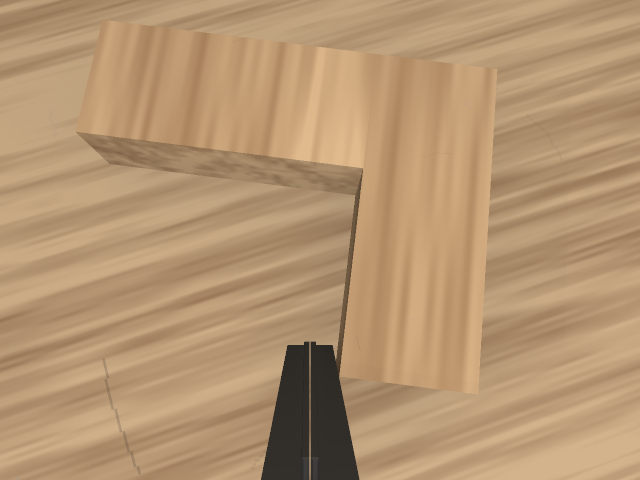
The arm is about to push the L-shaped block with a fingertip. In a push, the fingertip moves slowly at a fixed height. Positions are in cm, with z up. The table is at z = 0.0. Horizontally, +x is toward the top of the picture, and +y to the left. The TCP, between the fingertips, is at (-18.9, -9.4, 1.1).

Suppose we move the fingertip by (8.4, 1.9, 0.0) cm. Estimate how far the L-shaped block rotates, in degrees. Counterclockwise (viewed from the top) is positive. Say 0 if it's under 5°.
-29

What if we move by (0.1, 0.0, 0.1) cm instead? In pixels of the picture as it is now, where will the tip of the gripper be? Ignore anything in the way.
(310, 358)

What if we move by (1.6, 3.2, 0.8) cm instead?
(168, 288)
